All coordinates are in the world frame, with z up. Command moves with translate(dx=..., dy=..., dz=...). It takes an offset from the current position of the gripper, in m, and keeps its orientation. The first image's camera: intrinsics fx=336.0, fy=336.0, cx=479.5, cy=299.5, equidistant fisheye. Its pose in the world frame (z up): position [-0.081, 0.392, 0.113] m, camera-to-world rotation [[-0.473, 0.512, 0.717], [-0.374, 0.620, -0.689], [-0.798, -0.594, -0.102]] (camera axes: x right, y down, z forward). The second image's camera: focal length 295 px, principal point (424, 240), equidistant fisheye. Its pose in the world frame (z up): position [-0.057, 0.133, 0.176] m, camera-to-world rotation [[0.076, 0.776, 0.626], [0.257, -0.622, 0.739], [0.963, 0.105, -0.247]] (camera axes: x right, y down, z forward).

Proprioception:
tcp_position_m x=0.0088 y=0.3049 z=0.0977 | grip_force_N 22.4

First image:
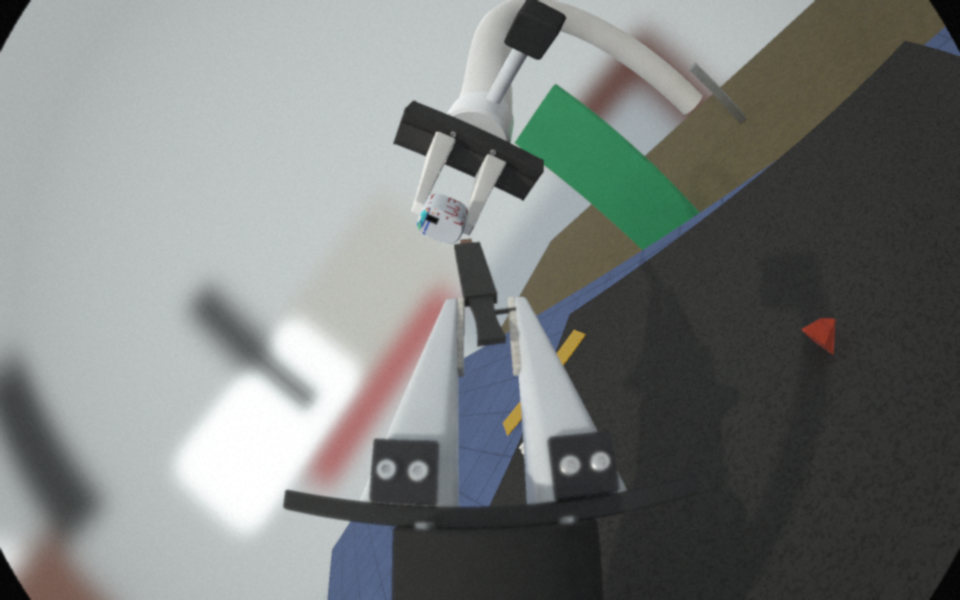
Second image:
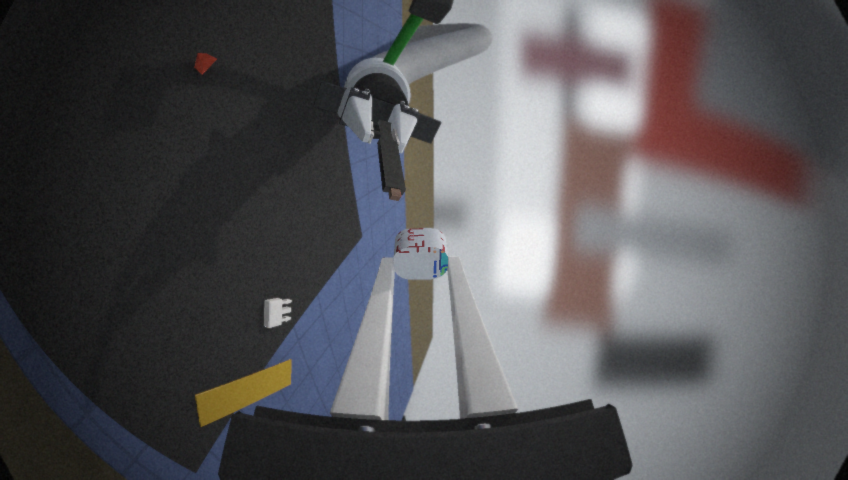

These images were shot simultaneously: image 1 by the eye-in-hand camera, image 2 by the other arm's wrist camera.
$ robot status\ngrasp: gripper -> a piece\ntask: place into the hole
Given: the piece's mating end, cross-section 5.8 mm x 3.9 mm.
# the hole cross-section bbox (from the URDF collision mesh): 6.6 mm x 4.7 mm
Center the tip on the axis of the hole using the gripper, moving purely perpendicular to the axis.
translate(dx=0.0133, dy=0.0051, dz=0.0176)
